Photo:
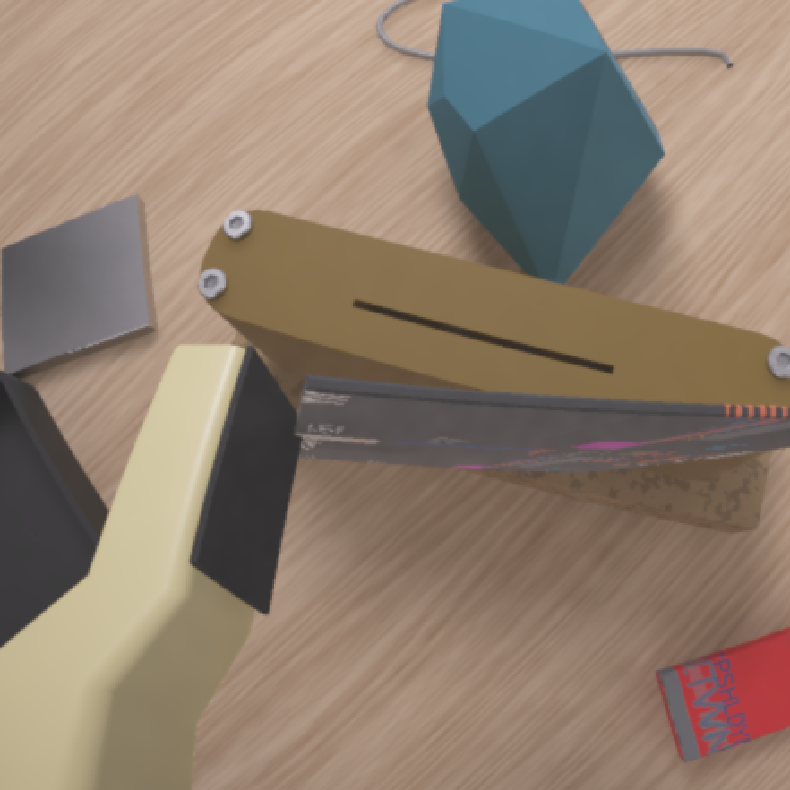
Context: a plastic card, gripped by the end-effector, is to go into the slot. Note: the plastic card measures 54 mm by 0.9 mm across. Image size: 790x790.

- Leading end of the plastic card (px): [443, 464]
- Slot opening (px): [479, 336]
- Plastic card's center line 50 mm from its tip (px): [539, 447]
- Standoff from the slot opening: 10 mm
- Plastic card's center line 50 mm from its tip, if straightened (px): [391, 403]
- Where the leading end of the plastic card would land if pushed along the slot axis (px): [449, 472]

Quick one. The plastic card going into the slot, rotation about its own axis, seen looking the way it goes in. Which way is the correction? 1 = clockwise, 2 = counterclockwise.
1

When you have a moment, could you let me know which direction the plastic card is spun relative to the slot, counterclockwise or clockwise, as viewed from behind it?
Counterclockwise

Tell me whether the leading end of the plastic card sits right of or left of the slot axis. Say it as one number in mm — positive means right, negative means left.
-5

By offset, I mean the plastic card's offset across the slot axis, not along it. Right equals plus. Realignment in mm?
5 mm

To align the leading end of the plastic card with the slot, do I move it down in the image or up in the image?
Up

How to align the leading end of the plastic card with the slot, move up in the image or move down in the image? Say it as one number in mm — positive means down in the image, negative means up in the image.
-27

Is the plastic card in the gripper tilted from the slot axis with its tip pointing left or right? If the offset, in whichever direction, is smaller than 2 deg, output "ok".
Left

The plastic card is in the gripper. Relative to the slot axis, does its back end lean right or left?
Right

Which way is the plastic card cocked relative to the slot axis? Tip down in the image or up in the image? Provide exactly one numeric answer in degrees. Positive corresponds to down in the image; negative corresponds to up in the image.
-4

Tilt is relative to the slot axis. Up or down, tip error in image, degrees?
Up 4°
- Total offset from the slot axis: 28 mm
